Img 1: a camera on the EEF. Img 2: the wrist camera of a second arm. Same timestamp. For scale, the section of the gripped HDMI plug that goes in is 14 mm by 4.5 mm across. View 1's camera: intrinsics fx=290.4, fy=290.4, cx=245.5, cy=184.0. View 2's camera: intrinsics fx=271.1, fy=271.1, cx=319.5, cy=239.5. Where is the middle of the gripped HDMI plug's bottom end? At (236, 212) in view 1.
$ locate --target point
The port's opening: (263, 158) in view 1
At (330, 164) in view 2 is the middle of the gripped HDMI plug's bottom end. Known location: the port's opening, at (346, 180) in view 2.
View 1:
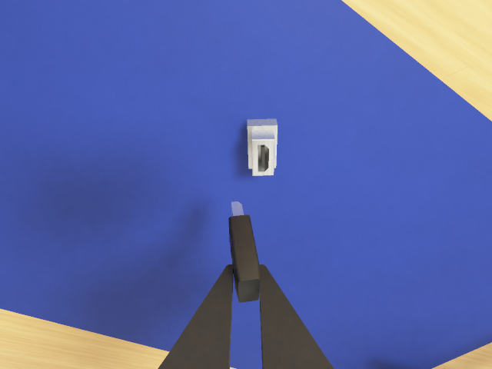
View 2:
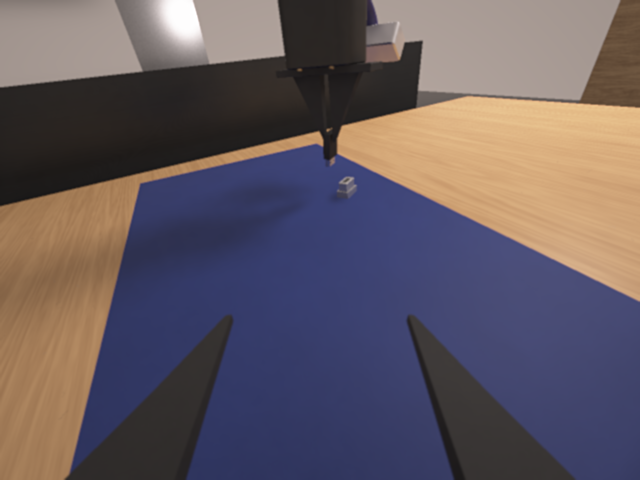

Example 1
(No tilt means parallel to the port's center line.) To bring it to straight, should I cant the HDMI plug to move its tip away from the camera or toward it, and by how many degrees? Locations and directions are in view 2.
Tip toward the camera, 9°
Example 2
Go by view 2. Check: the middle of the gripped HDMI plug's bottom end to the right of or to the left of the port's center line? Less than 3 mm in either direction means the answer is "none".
Left
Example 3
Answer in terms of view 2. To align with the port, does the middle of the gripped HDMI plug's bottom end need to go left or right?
Right
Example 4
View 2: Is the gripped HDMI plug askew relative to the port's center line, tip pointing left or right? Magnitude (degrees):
4° left
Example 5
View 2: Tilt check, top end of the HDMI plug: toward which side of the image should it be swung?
Left
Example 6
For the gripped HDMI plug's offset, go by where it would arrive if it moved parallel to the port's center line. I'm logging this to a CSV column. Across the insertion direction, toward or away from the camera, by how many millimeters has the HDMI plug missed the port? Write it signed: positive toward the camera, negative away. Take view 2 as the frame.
5.1
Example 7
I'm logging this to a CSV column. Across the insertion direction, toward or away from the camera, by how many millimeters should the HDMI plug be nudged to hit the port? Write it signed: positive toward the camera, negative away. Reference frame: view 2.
-5.1
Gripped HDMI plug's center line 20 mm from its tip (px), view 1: (242, 251)
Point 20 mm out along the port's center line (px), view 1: (265, 184)
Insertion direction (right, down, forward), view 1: [0.00, -0.59, 0.80]
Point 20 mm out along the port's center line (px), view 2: (345, 163)
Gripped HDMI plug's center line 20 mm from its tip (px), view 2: (330, 147)
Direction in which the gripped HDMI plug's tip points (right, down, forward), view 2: [0.03, 0.72, 0.69]
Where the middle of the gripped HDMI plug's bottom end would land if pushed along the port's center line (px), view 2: (331, 183)
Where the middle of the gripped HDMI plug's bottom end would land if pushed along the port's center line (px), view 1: (237, 181)
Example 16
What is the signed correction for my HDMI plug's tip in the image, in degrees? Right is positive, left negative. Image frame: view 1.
8°
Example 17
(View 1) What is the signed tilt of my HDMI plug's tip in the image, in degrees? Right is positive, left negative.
-8°
